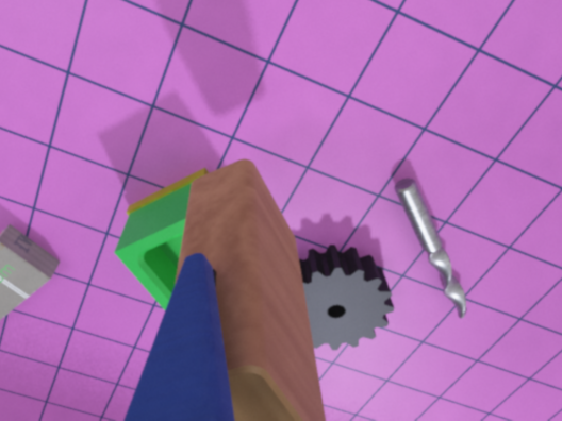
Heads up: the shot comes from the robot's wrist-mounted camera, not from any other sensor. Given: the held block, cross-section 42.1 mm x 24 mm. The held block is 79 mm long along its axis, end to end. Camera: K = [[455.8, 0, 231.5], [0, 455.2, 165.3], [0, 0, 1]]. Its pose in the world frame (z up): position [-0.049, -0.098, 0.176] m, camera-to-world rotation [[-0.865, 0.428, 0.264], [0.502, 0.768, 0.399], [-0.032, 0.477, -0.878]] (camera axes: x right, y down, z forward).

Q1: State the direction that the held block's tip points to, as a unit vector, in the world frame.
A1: [0.00, -0.04, -1.00]
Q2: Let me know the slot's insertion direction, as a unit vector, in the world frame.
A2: [0.00, 0.00, -1.00]
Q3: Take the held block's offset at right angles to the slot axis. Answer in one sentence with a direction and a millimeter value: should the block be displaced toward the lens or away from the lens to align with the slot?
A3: It should be displaced 41.5 mm away from the lens.
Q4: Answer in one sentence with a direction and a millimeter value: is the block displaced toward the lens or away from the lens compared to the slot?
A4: It is displaced 41.5 mm toward the lens.
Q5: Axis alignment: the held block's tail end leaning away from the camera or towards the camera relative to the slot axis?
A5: away
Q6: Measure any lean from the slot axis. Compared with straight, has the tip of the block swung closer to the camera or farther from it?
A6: closer
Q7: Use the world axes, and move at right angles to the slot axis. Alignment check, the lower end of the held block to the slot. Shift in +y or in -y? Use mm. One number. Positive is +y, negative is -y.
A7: +23.9
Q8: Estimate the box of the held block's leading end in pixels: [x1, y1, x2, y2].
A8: [190, 157, 295, 260]
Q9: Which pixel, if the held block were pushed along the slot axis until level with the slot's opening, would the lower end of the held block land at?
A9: [245, 202]
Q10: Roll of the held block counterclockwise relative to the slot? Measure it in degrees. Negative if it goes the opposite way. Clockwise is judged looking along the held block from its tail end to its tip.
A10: -3
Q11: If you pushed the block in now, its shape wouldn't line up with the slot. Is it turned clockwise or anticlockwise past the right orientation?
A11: It's turned clockwise past it.
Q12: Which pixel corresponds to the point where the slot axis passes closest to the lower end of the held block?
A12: [191, 293]
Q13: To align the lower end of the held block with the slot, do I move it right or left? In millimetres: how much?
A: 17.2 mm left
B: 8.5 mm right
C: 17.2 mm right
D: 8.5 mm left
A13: A
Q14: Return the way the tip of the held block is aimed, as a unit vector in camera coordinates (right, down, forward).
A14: [0.01, -0.51, 0.86]
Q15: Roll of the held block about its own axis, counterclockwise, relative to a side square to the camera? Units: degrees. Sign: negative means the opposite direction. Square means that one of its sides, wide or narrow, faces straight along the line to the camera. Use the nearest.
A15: +25
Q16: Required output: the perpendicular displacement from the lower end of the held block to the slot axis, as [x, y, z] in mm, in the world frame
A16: [38.0, 23.9, 0.0]
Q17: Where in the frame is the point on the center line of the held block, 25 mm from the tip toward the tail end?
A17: [246, 260]
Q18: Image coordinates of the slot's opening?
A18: [193, 282]
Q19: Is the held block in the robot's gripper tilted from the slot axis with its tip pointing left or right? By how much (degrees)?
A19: 1° left
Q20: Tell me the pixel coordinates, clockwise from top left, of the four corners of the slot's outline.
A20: [137, 257], [191, 233], [246, 305], [195, 325]
